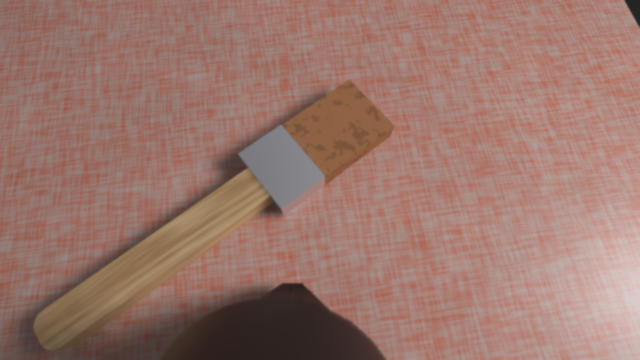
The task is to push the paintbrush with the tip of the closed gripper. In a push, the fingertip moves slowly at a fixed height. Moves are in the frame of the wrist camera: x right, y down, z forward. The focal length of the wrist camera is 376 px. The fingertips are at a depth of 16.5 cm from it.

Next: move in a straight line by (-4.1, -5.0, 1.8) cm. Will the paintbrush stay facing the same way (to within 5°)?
No.

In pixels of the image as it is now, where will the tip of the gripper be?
(211, 176)
